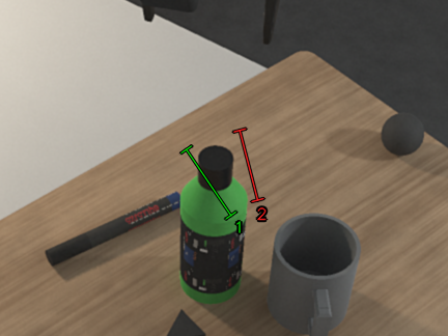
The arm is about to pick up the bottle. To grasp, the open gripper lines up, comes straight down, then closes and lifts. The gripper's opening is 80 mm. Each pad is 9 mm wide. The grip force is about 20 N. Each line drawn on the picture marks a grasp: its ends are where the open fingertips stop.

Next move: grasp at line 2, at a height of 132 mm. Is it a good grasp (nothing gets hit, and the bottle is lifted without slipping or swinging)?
No
